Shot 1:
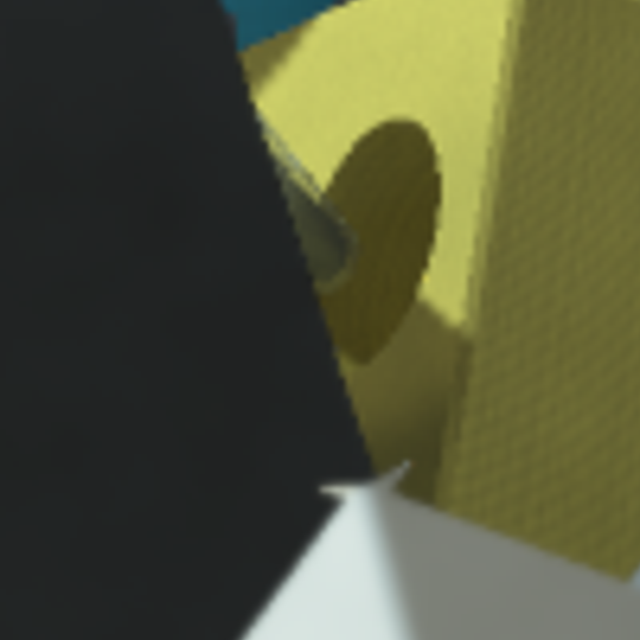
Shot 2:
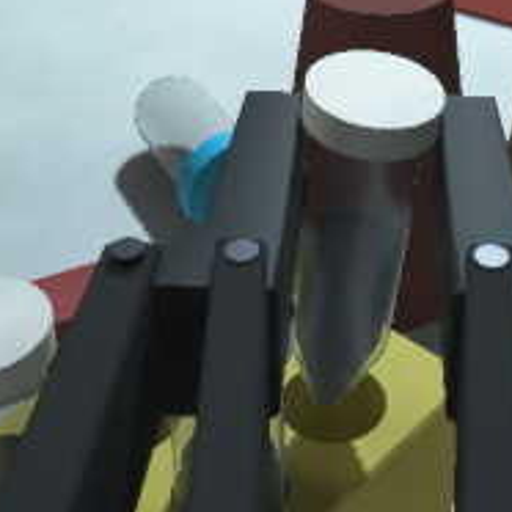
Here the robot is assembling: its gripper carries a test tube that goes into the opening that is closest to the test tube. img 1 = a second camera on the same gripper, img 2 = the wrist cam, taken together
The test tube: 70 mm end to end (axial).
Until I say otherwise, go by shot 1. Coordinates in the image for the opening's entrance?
(367, 243)
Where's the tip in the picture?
(340, 260)
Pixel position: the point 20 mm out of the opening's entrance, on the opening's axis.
(140, 153)
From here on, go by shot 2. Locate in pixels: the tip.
(325, 399)
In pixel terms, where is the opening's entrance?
(333, 401)
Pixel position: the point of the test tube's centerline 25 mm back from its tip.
(341, 298)
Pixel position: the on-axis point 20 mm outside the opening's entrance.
(333, 318)
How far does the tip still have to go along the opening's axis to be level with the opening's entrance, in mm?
1.9 mm
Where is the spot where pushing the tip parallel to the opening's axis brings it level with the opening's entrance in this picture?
(325, 407)
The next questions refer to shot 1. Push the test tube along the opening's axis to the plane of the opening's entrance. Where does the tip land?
(362, 269)
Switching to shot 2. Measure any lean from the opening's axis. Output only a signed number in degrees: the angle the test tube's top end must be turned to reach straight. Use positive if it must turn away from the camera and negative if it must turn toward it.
3
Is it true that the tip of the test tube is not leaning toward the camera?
Yes
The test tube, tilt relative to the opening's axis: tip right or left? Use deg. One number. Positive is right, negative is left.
-6
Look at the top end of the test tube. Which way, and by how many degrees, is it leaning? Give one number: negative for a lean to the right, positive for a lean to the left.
-6°
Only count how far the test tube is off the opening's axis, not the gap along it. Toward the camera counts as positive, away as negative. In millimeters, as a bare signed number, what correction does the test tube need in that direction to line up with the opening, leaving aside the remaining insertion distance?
-1.5
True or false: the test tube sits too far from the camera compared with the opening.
False
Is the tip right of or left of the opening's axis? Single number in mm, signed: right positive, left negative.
-1.4
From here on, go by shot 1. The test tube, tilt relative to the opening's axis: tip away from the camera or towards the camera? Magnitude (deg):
5° away
